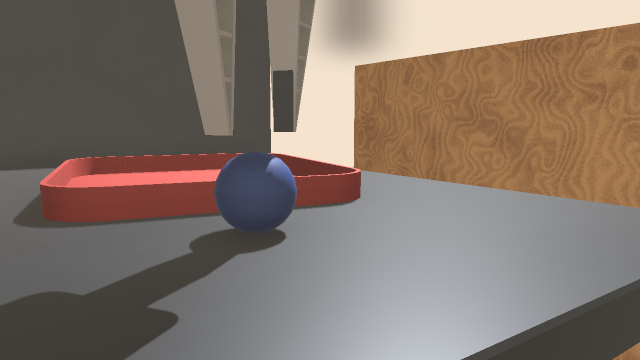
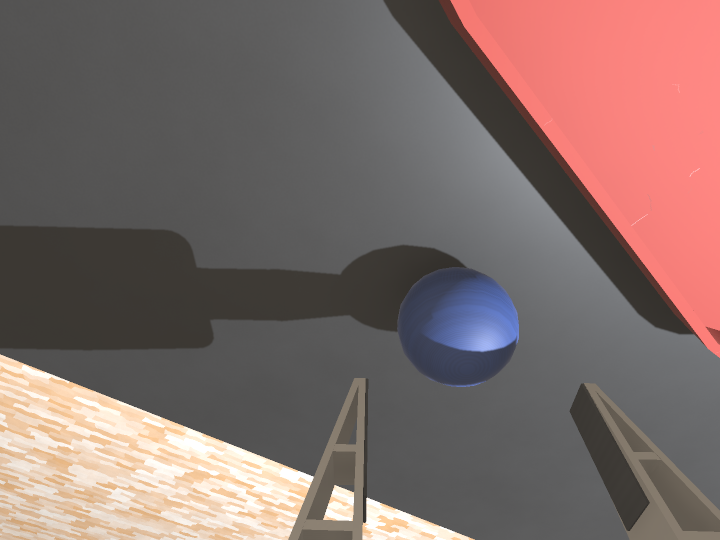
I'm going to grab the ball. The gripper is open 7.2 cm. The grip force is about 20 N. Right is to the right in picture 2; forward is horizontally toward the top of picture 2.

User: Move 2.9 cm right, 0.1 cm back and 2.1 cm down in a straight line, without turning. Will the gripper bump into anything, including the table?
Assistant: Yes
